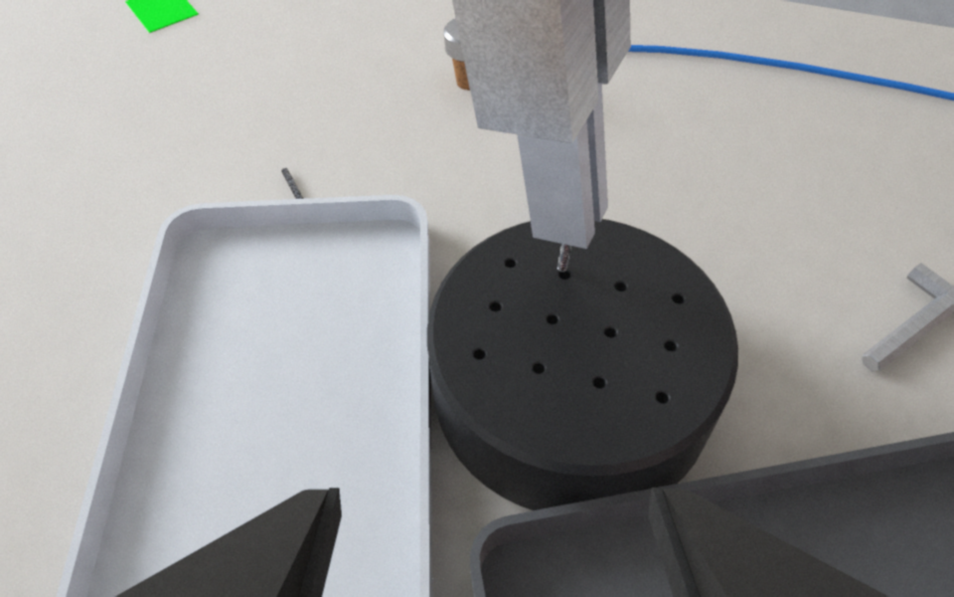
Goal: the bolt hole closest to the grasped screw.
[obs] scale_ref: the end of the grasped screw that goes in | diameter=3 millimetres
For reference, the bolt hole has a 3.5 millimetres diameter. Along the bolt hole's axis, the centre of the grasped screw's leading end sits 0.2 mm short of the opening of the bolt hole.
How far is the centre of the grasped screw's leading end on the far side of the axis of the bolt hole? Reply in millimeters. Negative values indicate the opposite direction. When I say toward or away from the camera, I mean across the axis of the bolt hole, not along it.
+2
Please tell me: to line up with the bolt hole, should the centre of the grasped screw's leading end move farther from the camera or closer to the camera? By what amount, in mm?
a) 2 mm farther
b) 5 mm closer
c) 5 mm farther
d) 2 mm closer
d
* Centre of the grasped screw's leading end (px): (562, 267)
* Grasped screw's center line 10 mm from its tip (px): (566, 247)
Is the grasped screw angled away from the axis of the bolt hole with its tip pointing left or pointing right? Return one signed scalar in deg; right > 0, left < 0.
-3
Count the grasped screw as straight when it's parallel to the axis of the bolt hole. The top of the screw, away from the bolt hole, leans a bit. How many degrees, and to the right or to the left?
3° to the right
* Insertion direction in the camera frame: [0.02, 0.59, 0.80]
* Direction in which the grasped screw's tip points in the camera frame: [-0.02, 0.57, 0.82]
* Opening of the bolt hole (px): (564, 274)
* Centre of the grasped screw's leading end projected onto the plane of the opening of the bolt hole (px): (562, 268)
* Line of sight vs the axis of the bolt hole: 39 degrees
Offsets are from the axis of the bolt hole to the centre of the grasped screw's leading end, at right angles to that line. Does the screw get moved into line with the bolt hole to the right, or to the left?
right
